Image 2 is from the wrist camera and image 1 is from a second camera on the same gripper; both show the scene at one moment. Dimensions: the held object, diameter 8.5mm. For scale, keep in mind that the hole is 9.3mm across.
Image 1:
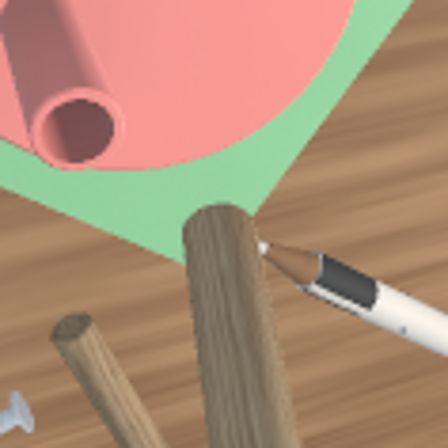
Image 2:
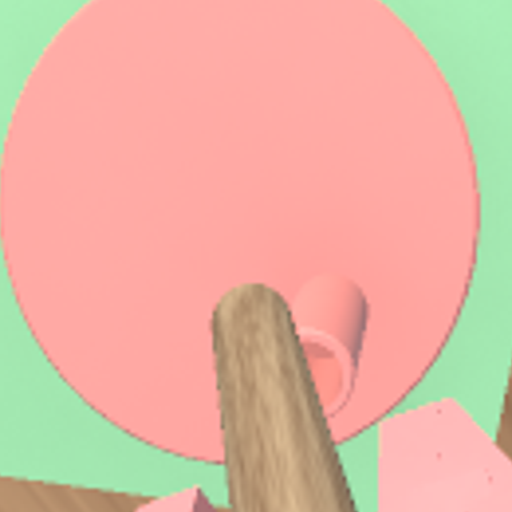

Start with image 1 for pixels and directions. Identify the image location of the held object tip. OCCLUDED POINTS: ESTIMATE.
(218, 228)
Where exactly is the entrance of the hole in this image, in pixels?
(77, 131)
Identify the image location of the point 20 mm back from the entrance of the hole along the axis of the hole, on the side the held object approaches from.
(106, 212)
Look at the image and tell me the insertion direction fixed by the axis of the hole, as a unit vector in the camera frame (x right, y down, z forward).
[-0.38, -0.46, 0.80]
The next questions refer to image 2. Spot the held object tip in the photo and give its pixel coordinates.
(251, 323)
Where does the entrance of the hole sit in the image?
(306, 377)
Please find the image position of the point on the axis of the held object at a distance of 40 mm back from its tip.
(285, 482)
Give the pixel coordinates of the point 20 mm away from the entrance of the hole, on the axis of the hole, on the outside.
(289, 426)
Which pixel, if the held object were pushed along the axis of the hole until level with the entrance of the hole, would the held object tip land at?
(277, 280)
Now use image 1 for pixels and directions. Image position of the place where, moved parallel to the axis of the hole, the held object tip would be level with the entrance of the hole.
(172, 138)
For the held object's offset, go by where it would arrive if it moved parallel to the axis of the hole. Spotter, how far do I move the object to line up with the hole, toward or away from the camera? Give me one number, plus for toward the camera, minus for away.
+6 mm
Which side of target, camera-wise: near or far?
Far.
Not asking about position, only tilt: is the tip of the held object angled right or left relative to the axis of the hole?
Right
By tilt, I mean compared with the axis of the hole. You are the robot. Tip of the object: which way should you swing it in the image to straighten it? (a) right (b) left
b
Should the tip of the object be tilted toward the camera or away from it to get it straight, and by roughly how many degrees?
Away from the camera, 5°
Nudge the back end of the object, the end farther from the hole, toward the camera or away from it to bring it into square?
Toward the camera
